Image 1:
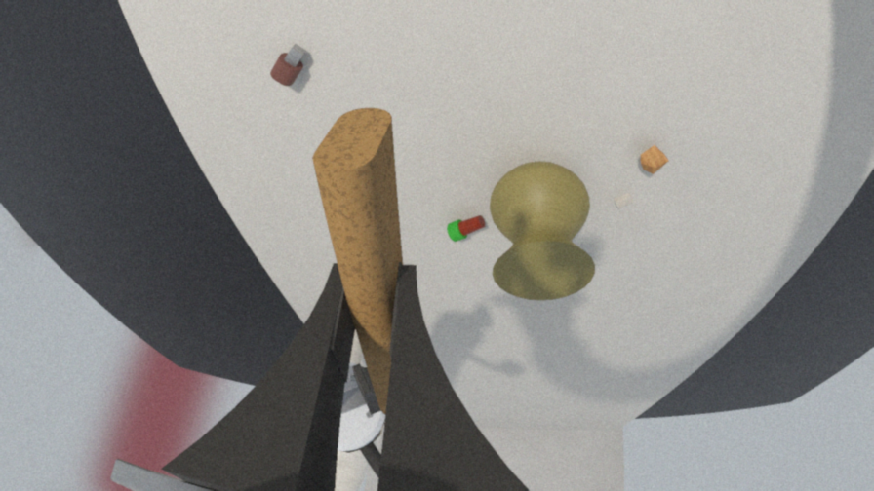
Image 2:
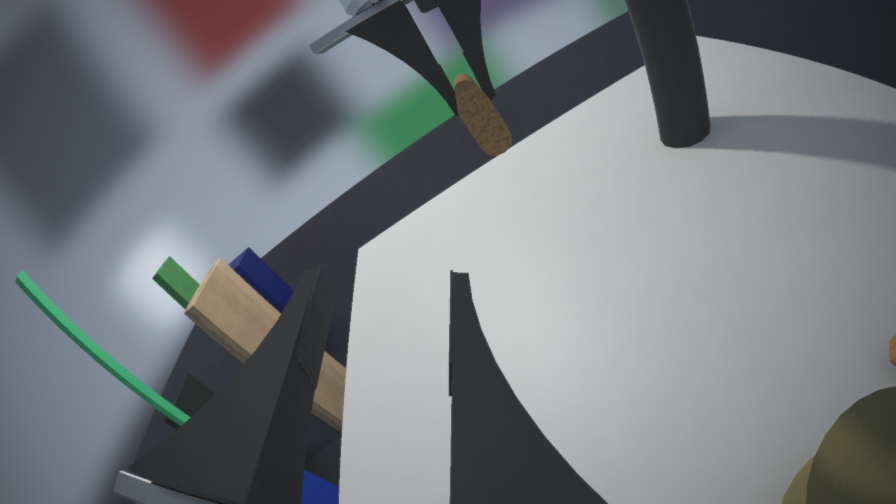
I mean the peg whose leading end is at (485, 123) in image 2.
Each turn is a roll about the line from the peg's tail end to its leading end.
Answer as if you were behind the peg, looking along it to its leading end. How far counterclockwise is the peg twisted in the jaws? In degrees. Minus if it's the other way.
-6.5
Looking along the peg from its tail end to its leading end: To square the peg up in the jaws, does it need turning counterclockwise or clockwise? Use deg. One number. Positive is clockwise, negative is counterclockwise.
-6.5
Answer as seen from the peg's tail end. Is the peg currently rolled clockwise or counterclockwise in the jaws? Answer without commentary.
clockwise
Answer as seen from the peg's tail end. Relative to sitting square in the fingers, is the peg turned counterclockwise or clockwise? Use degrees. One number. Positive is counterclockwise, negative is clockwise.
-6.5
